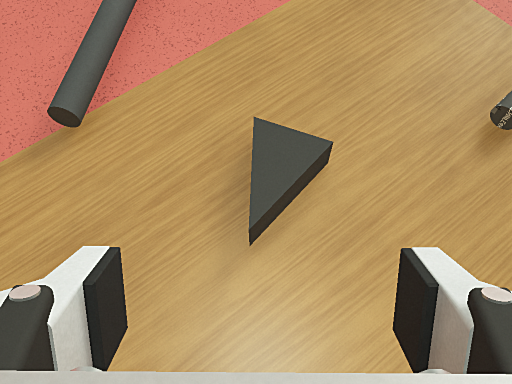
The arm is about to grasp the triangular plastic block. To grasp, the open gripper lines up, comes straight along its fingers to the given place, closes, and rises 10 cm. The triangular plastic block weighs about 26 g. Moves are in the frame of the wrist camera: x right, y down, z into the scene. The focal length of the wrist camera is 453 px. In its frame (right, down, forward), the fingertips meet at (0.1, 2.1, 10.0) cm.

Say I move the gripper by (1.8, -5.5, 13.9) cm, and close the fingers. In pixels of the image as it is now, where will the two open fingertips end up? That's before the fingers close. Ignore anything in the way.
(235, 128) and (349, 128)

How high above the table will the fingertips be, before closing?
2.1 cm

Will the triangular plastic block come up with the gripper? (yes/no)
yes
